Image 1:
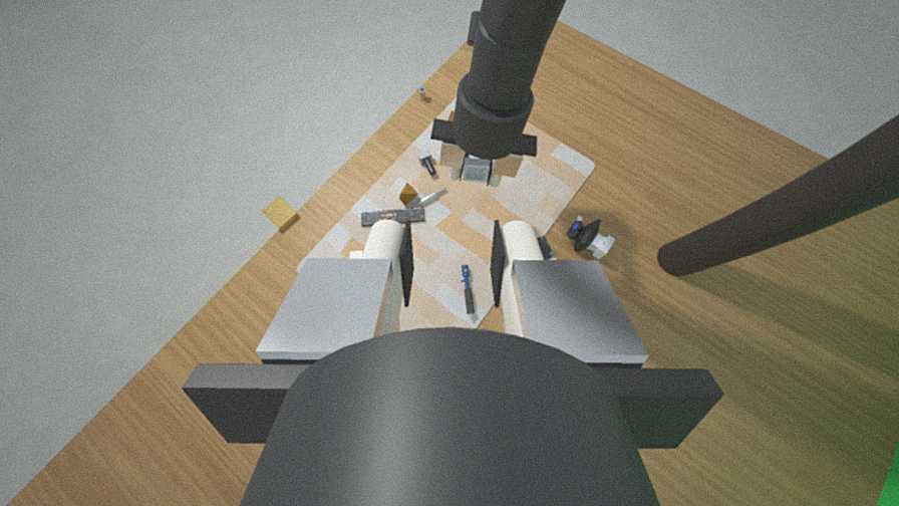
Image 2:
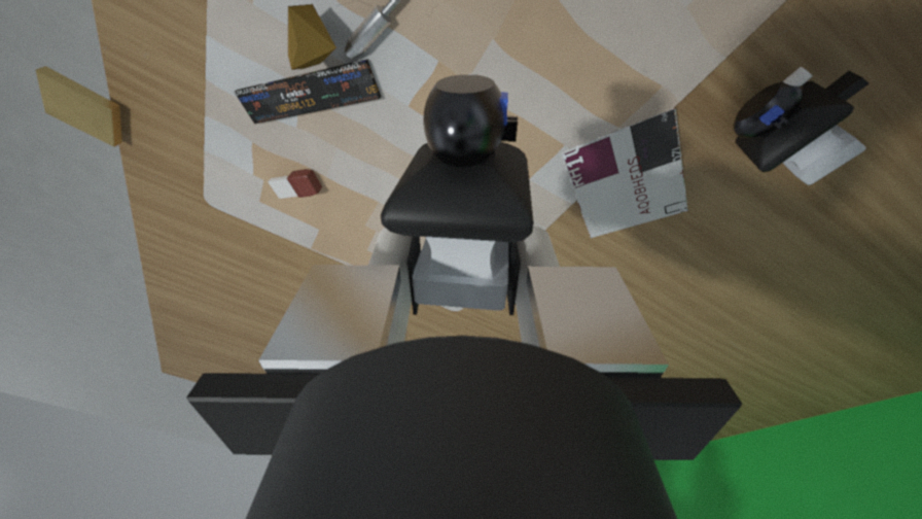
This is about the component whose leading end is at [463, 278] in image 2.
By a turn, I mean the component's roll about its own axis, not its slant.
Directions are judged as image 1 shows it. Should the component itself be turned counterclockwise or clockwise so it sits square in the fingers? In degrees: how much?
clockwise, 6°
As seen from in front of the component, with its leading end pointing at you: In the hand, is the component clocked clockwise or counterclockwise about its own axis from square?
counterclockwise
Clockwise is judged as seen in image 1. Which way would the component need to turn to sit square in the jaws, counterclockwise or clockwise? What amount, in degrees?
clockwise, 6°
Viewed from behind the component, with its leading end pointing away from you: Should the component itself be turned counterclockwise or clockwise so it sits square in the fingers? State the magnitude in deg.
counterclockwise, 6°
